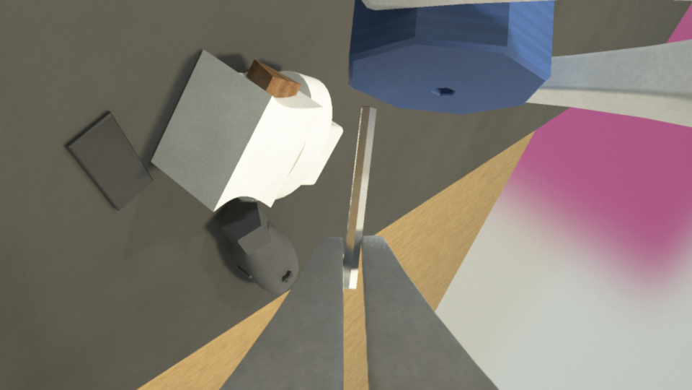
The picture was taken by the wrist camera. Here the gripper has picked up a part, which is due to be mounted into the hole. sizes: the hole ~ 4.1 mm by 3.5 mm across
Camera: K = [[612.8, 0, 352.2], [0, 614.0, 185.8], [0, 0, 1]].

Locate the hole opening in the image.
[443, 91]
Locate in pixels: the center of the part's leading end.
[369, 108]
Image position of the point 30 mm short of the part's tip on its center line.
[351, 258]
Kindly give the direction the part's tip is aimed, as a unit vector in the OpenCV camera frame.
[0.12, -0.98, 0.14]
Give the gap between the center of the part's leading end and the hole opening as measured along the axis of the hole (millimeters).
0 mm
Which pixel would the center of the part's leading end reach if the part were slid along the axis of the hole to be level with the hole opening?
[369, 107]
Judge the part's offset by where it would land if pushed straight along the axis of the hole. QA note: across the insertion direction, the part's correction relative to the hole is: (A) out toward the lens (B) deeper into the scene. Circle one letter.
A
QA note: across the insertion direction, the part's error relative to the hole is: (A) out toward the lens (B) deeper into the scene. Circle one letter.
B
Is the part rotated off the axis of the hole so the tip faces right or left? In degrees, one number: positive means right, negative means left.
1
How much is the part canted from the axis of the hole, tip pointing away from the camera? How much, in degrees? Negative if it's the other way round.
-2
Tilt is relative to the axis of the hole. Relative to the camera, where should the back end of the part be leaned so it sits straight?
Toward the camera
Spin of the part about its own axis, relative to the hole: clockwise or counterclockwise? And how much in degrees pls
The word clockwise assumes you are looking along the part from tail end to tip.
Unclear from this view: probably between 3 degrees clockwise and 26 degrees counterclockwise. I'd look again from closer, or from another side.
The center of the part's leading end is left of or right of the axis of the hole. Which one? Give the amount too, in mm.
Left, 14 mm
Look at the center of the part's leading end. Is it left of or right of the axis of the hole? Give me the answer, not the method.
Left
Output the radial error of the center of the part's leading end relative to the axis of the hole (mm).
18 mm
